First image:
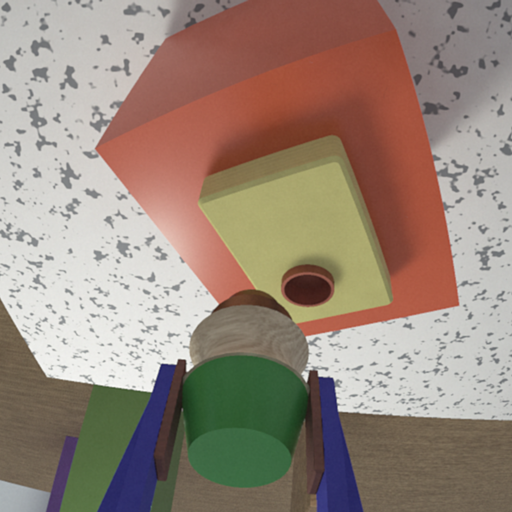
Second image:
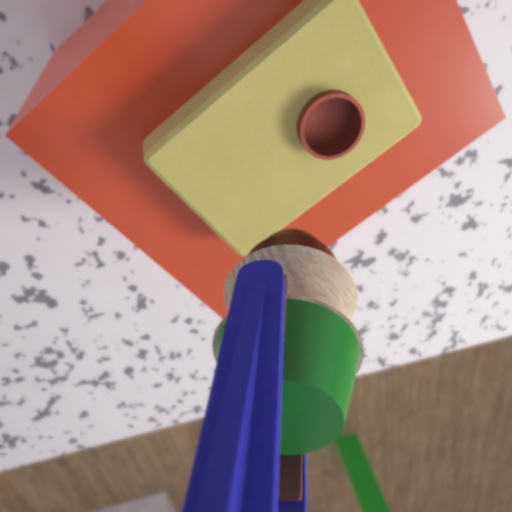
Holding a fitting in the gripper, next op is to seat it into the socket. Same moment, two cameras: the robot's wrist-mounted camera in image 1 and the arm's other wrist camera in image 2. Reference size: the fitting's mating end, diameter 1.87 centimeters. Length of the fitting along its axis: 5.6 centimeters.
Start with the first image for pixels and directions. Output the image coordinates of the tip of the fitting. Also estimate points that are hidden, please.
[252, 312]
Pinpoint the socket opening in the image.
[307, 290]
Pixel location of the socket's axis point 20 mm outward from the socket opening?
[307, 331]
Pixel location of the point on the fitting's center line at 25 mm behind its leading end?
[247, 366]
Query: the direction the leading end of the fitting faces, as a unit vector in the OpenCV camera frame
[0.10, -0.59, 0.80]
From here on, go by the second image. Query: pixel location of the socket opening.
[333, 127]
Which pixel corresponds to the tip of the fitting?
[292, 254]
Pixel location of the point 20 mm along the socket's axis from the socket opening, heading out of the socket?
[355, 151]
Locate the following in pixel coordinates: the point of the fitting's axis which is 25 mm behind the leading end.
[289, 313]
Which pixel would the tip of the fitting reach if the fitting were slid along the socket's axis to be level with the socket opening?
[267, 202]
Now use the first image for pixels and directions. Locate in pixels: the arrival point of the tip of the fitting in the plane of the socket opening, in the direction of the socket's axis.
[259, 241]
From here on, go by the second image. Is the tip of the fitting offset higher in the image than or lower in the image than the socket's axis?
lower
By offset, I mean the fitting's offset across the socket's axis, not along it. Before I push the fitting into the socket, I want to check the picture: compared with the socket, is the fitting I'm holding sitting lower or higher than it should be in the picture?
lower
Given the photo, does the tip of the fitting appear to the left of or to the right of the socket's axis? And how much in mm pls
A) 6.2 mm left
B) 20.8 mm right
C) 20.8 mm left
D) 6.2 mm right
C
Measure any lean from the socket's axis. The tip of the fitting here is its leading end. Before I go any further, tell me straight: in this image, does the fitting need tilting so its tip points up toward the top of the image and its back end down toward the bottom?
No
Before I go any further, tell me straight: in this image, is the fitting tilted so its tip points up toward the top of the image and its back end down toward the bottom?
Yes
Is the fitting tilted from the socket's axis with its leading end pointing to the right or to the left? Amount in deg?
17 degrees right
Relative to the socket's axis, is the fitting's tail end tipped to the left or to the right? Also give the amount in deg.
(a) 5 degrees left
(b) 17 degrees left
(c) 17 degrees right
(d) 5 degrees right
b
